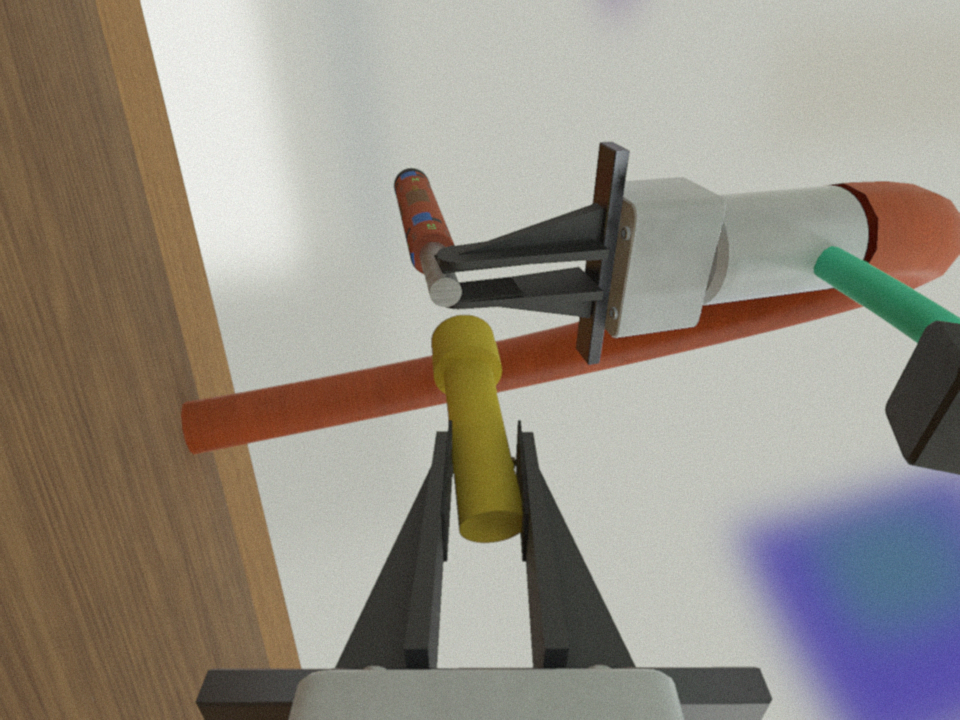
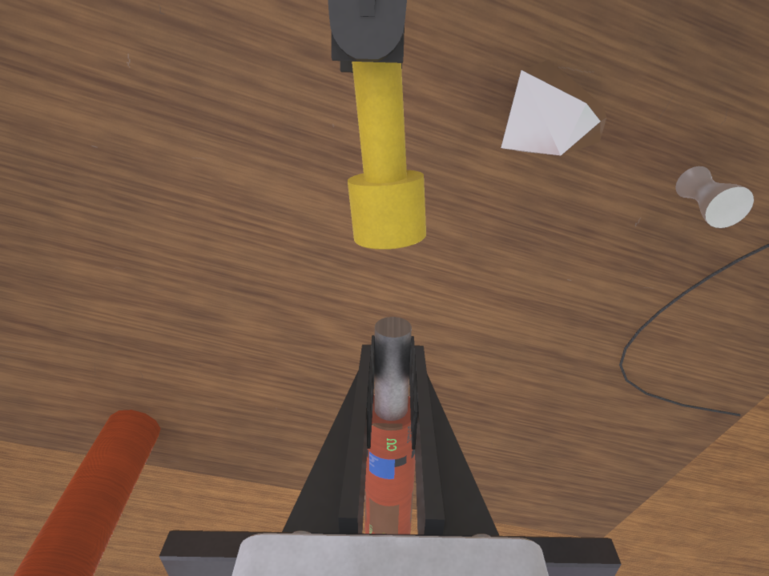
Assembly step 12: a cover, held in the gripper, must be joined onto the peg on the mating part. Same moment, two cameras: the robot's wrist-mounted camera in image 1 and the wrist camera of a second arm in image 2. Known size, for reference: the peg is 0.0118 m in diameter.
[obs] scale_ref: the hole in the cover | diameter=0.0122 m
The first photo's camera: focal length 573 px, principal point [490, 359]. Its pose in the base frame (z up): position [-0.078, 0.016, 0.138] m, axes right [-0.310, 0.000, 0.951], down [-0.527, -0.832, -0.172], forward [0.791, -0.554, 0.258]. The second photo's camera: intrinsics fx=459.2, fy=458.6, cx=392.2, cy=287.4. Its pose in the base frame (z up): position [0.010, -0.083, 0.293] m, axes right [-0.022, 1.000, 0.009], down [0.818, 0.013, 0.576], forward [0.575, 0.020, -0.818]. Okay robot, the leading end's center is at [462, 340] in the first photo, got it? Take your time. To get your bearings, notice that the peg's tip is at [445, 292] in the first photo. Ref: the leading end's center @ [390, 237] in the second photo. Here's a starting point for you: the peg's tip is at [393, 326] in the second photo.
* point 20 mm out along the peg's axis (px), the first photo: [453, 319]
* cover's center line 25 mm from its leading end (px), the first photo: [471, 391]
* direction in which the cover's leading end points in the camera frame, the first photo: [-0.13, -0.62, 0.77]
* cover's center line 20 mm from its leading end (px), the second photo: [384, 165]
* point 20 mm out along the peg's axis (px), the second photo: [394, 270]
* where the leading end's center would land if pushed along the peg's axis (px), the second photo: [388, 328]
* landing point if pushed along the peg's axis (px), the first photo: [448, 296]

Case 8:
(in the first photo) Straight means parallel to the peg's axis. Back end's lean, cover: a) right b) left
b

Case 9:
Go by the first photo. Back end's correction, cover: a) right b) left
a

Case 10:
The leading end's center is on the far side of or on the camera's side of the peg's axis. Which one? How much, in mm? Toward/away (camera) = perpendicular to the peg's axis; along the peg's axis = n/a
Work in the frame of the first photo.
2 mm to the far side

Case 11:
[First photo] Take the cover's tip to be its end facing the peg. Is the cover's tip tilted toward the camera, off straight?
Yes.

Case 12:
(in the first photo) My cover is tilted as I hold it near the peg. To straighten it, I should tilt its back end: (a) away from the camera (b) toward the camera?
b
